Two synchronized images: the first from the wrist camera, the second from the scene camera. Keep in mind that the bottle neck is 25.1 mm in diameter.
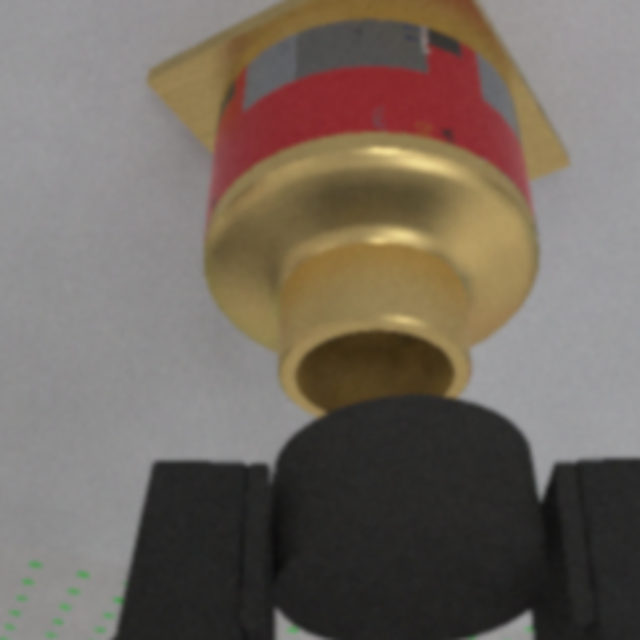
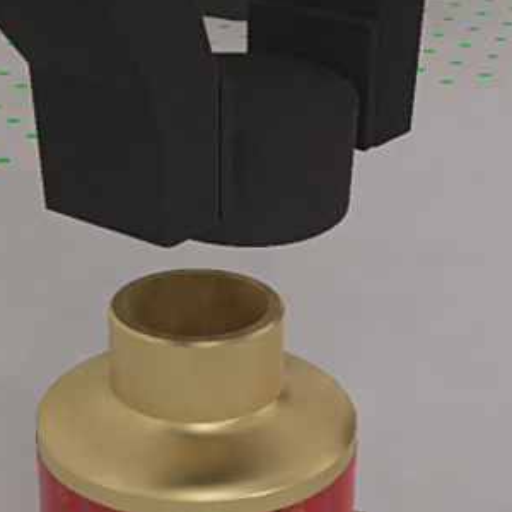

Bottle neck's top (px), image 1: (374,377)
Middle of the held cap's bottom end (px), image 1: (403,472)
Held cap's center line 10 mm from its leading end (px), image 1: (409,550)
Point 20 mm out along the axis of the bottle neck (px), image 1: (378,516)
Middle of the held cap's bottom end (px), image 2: (239,197)
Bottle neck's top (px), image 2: (196,303)
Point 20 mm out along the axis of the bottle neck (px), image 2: (196,171)
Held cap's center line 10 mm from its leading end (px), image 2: (243,128)
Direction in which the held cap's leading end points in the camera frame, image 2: [-0.03, 0.89, 0.46]
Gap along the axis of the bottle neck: 19.2 mm
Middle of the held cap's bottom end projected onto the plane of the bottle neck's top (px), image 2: (237,327)
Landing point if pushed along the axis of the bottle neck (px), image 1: (397,334)

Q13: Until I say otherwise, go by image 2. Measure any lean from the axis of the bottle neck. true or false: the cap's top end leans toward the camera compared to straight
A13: true

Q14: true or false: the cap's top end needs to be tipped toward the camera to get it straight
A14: false

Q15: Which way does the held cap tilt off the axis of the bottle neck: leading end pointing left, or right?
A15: Left

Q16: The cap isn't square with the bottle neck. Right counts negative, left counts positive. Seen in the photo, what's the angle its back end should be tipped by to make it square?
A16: 2°

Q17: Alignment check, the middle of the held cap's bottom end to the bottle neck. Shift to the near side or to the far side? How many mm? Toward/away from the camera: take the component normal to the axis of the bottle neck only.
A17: Far side, 7.6 mm

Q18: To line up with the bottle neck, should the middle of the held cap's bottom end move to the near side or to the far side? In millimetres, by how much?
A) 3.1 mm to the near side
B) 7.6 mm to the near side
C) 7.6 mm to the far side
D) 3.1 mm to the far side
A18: C

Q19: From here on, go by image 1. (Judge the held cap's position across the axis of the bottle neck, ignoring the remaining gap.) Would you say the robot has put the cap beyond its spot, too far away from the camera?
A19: No

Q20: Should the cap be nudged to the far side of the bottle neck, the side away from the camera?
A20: Yes
